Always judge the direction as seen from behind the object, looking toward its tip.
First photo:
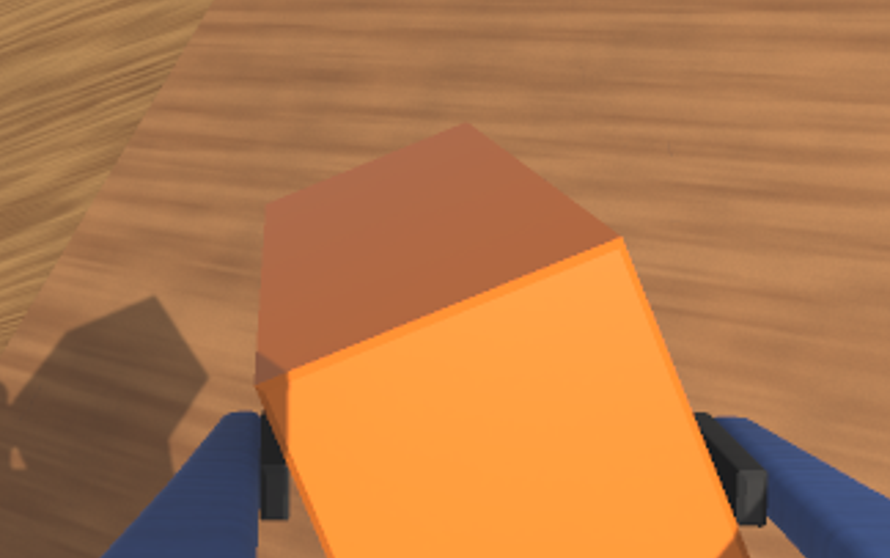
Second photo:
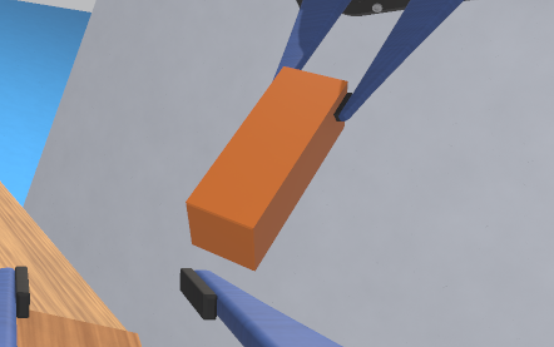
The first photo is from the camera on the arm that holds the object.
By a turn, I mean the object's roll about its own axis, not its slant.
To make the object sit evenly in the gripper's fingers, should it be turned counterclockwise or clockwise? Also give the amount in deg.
Clockwise, 23°

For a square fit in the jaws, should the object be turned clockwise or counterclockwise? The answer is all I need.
Clockwise
